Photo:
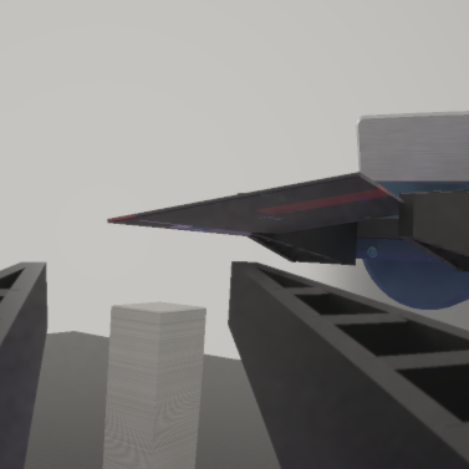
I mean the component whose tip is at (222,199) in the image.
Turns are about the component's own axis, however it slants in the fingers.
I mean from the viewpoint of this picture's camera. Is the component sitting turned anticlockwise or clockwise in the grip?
Anticlockwise
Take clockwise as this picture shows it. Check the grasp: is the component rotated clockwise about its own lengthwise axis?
No
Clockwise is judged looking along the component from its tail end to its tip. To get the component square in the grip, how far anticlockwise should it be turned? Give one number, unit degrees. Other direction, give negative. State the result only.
10
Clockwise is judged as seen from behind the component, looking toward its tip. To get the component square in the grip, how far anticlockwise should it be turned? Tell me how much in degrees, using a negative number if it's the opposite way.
10
